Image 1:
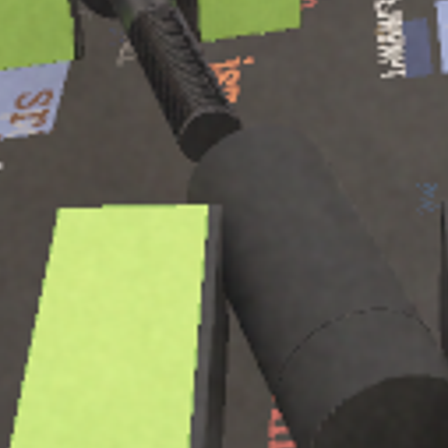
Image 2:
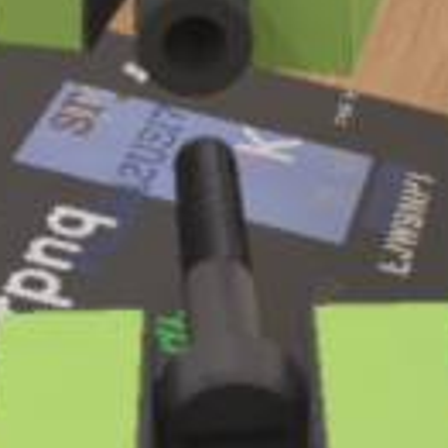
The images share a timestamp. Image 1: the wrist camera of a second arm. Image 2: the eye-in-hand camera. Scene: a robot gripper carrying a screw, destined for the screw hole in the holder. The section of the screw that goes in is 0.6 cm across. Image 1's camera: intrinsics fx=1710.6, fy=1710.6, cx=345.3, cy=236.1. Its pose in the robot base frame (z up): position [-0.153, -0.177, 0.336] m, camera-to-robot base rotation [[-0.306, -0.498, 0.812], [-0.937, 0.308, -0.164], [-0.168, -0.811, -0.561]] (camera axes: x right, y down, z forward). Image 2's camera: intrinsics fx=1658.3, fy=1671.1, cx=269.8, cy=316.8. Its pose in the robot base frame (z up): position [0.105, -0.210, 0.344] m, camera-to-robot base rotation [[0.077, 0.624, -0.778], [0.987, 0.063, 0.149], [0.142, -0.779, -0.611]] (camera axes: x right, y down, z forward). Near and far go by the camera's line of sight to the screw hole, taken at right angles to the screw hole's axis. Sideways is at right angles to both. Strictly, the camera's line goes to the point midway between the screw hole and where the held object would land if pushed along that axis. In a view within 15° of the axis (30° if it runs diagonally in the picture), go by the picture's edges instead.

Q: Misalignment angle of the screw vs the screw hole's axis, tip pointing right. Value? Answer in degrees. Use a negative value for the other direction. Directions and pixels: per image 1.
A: 0

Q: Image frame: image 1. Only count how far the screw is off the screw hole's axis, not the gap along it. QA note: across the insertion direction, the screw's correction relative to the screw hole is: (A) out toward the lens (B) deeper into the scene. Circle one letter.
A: A

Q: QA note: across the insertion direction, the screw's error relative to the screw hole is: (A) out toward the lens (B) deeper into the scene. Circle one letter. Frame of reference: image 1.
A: B

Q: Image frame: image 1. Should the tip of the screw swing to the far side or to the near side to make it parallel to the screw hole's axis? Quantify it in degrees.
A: 0°
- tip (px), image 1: (211, 137)
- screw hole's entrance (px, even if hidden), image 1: (257, 186)
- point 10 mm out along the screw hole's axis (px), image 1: (224, 124)
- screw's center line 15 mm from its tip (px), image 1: (171, 58)
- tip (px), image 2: (204, 162)
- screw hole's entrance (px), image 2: (194, 45)
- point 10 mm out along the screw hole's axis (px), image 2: (200, 93)
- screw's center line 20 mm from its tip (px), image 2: (217, 285)
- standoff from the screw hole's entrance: 15 mm
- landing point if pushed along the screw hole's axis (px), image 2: (196, 85)
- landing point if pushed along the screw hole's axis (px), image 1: (259, 230)
